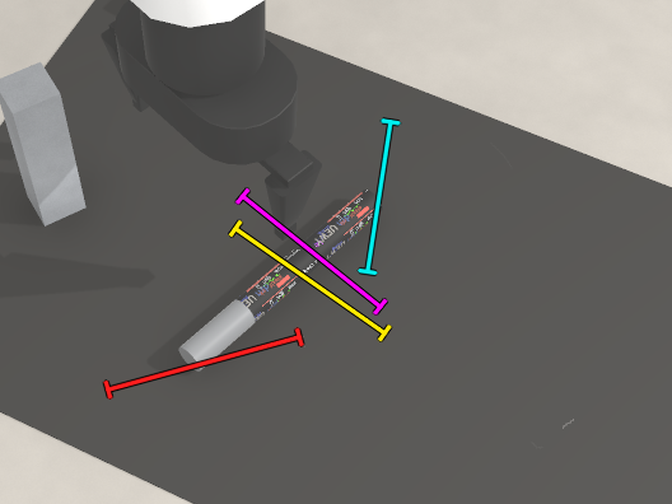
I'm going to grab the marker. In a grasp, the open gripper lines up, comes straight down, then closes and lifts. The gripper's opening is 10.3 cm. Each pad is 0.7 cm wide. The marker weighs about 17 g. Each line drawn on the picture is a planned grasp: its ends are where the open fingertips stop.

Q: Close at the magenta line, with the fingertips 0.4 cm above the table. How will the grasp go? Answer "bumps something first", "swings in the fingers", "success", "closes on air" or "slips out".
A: success
